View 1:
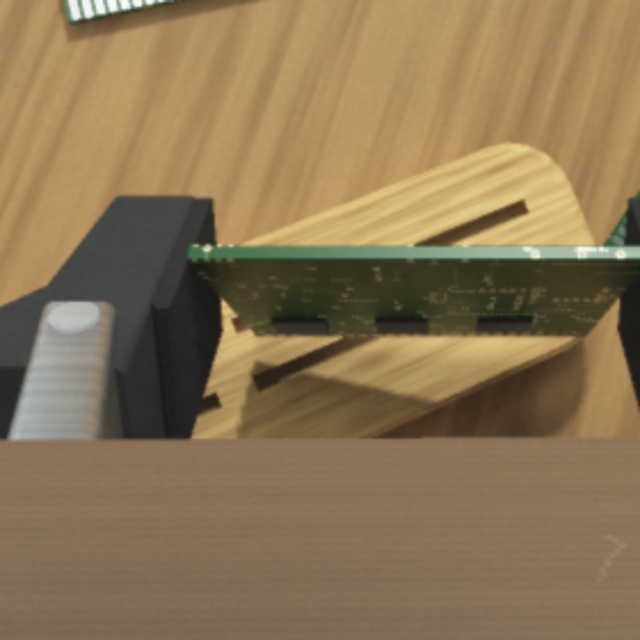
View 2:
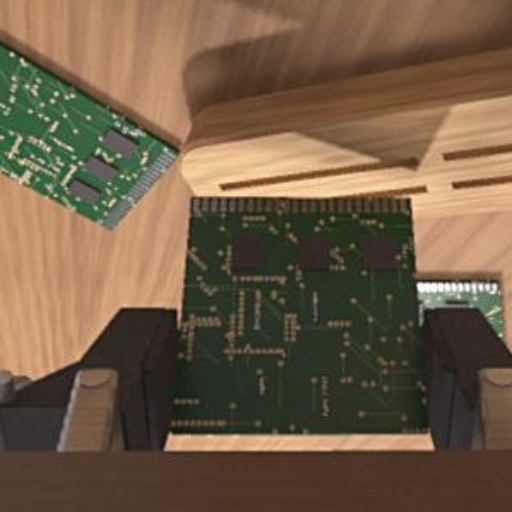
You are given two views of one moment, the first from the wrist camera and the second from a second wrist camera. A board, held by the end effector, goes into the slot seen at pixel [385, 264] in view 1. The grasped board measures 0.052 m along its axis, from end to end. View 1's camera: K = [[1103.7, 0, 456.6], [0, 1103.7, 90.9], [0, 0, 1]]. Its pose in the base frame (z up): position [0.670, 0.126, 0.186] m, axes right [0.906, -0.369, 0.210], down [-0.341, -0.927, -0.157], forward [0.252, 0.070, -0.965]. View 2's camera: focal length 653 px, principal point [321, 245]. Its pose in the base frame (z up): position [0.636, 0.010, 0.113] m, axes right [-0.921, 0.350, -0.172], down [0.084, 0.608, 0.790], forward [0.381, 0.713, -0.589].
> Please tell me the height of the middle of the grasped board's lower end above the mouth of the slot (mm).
9

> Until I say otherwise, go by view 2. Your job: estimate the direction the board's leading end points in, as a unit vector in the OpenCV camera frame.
[-0.01, -0.91, 0.41]

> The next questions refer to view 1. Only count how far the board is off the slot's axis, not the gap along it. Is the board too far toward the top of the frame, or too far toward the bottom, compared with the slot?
Too far toward the bottom

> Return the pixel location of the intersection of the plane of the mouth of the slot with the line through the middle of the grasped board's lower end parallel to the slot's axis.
[412, 328]

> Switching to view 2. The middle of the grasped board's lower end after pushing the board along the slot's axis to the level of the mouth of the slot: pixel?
[308, 170]

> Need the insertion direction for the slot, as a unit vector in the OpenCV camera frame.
[0.17, -0.79, 0.59]

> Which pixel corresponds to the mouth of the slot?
[326, 201]

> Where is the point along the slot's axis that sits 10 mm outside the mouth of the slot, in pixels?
[319, 232]

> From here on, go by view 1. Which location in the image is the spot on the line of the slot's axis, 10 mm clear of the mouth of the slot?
[395, 263]

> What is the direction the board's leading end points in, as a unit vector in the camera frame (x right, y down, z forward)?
[-0.02, 0.36, 0.93]

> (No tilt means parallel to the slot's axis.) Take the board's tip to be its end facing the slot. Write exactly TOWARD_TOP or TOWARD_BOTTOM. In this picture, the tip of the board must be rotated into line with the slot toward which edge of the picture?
TOWARD_TOP

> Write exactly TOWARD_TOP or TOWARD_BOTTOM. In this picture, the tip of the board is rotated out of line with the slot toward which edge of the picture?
TOWARD_BOTTOM

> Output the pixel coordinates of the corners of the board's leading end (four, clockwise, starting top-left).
[261, 326], [582, 326], [582, 336], [260, 337]

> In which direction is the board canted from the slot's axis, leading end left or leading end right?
Right

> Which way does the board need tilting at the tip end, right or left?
Left

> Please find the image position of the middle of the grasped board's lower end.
[422, 331]

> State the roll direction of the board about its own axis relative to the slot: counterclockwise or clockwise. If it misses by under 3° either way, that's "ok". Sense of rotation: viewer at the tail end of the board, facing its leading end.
Clockwise

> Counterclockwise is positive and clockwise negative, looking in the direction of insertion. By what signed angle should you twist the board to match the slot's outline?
+23.2°

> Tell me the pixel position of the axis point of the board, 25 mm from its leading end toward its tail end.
[421, 300]

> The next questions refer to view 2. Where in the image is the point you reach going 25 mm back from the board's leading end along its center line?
[300, 302]

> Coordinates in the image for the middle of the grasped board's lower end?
[301, 198]

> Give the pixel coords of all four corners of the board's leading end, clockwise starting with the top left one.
[193, 195], [409, 196], [408, 200], [194, 199]

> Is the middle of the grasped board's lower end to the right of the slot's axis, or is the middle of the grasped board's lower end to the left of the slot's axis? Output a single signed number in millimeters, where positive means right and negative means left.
-6
